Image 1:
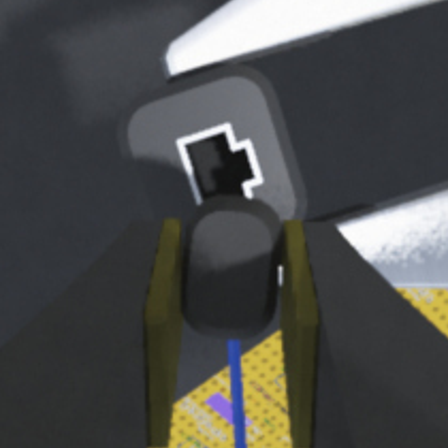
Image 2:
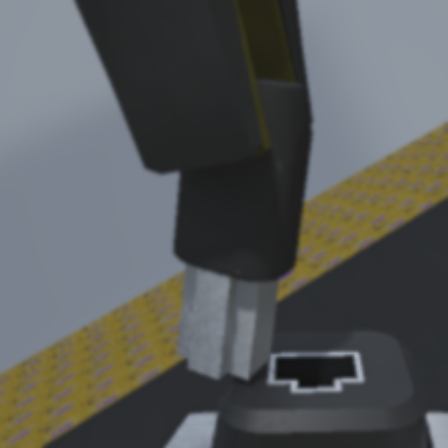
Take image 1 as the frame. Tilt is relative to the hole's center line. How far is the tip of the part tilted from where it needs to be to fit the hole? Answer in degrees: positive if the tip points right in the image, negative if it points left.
+1.7°
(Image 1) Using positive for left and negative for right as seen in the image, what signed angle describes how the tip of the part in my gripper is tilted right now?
-1.7°
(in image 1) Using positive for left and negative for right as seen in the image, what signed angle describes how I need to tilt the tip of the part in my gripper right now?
1.7°
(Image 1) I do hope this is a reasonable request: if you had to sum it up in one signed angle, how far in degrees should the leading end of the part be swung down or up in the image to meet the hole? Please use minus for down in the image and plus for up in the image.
+7.7°
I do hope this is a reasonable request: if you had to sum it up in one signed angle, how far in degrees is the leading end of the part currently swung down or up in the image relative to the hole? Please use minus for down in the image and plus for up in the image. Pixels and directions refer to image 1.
-7.7°
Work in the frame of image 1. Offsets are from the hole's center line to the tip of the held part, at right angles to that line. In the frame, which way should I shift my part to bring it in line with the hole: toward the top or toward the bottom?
top
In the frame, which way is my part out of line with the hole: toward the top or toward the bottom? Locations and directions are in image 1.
bottom
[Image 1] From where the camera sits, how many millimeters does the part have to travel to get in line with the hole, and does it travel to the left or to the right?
3.8 mm, to the left
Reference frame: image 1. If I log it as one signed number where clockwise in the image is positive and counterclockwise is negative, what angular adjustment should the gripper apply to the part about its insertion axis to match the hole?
-23.5°
